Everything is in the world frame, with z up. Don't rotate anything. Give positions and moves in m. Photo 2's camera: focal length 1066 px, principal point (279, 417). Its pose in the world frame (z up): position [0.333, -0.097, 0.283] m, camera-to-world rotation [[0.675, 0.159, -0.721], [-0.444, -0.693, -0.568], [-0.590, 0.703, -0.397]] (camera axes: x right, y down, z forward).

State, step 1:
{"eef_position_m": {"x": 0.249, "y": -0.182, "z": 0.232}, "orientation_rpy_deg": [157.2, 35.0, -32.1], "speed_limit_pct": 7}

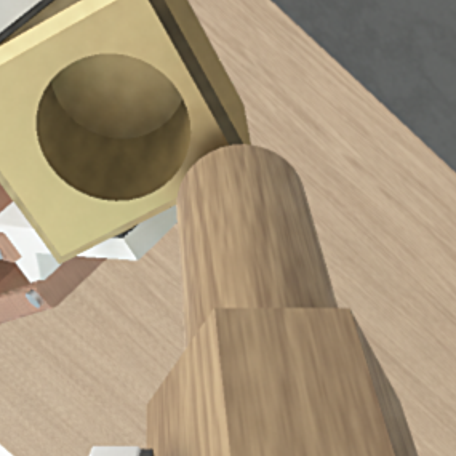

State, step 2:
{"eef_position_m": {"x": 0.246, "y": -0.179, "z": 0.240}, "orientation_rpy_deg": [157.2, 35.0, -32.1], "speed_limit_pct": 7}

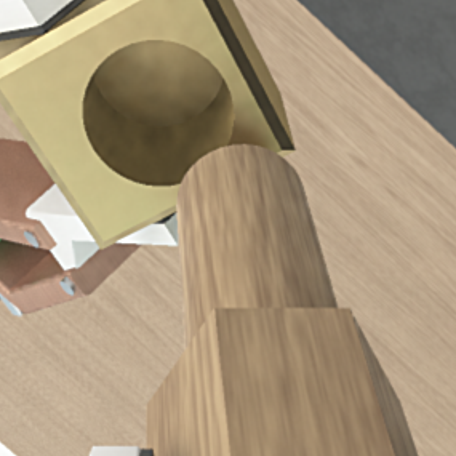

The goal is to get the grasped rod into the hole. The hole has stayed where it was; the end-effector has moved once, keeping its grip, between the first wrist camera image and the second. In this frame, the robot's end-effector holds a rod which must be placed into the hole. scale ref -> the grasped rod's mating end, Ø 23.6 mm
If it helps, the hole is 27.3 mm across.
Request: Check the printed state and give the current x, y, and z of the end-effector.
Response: {"x": 0.246, "y": -0.179, "z": 0.240}
